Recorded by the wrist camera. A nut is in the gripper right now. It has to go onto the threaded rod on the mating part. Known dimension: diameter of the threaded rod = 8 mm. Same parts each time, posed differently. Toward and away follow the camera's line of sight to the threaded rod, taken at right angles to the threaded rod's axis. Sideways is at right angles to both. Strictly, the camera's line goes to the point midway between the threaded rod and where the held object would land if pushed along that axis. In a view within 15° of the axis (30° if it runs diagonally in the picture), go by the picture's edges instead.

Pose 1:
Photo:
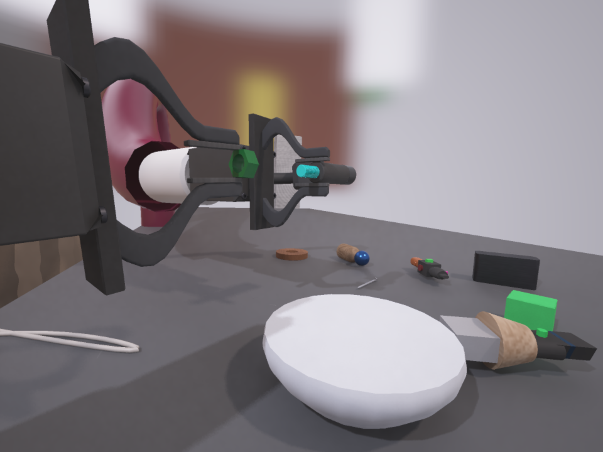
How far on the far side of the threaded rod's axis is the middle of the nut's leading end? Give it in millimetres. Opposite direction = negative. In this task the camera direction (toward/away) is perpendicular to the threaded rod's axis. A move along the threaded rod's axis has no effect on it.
-5
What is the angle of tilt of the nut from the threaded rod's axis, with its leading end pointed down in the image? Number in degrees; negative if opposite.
3
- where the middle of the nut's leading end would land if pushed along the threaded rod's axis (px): (307, 170)
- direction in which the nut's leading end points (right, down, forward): [0.62, -0.04, 0.78]
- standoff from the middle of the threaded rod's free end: 47 mm

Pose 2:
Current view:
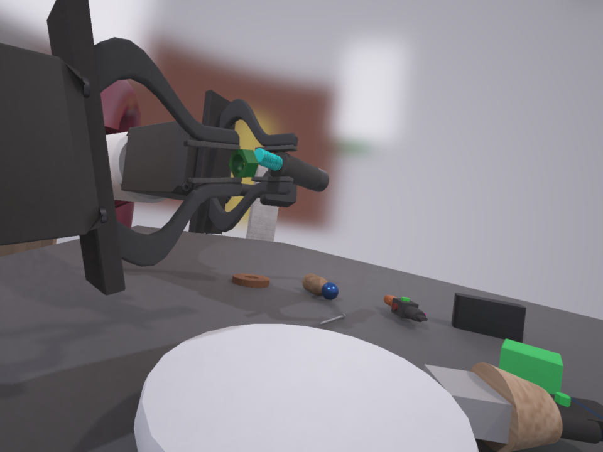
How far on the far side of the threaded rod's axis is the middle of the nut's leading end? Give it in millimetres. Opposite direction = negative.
1
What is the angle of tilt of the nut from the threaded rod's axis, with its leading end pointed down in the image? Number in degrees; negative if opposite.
-14
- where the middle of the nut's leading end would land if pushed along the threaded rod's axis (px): (252, 165)
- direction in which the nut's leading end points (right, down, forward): [0.64, -0.14, 0.75]
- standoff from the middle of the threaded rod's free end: 2 mm

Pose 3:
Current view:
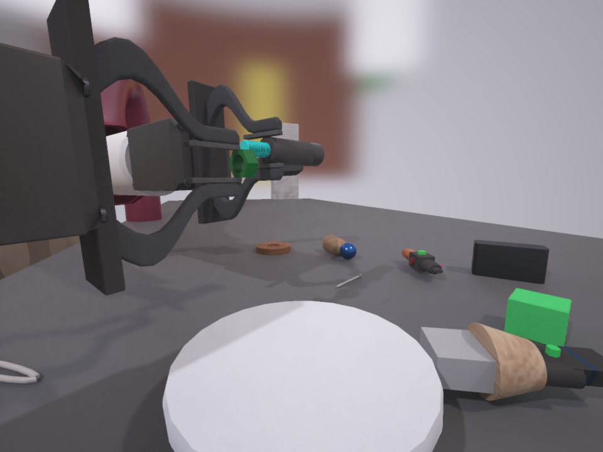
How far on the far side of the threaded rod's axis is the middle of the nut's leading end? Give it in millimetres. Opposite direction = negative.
-6
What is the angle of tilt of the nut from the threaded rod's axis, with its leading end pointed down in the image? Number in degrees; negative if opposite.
0
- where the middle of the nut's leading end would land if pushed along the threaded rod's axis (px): (250, 164)
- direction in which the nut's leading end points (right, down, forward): [0.64, -0.14, 0.75]
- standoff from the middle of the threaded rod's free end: 1 mm

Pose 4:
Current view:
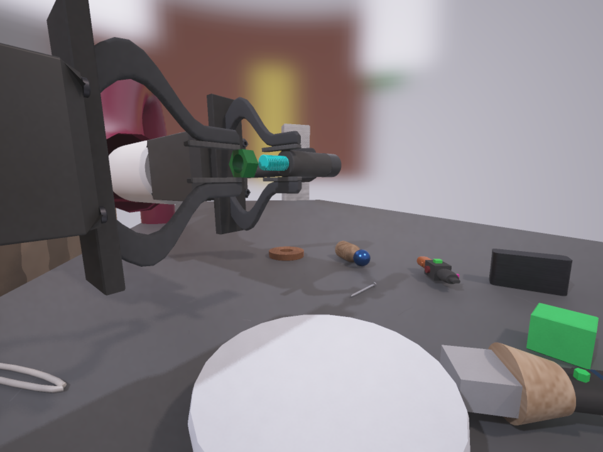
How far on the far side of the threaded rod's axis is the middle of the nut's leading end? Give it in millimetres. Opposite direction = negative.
2
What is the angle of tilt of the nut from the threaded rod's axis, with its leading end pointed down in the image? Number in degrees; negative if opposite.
1
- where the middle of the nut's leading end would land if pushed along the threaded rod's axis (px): (260, 164)
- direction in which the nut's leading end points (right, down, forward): [0.66, -0.11, 0.74]
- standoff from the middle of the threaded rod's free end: 7 mm

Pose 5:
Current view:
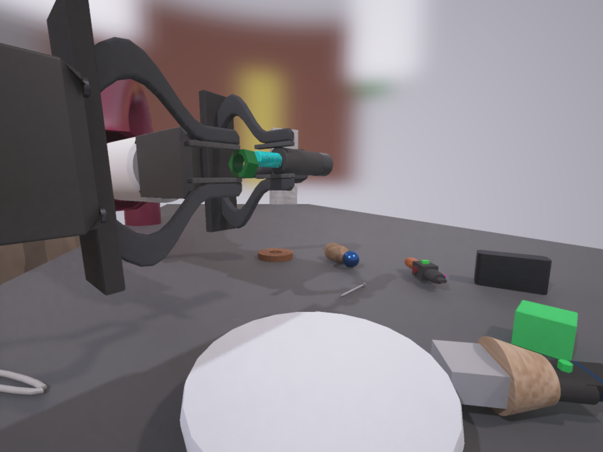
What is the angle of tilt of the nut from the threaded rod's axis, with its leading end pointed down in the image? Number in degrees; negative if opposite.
5
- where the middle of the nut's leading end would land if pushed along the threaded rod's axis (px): (256, 165)
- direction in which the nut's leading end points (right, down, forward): [0.61, -0.04, 0.79]
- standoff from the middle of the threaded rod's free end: 5 mm

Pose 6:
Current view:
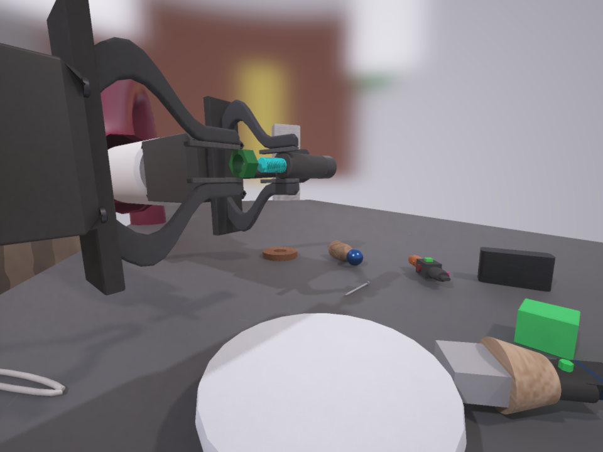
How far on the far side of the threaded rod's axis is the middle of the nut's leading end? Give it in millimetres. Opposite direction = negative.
0
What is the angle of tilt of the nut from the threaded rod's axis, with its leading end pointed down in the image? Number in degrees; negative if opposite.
0
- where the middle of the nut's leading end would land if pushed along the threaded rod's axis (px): (261, 164)
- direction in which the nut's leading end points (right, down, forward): [0.64, -0.14, 0.75]
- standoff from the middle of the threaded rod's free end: 8 mm
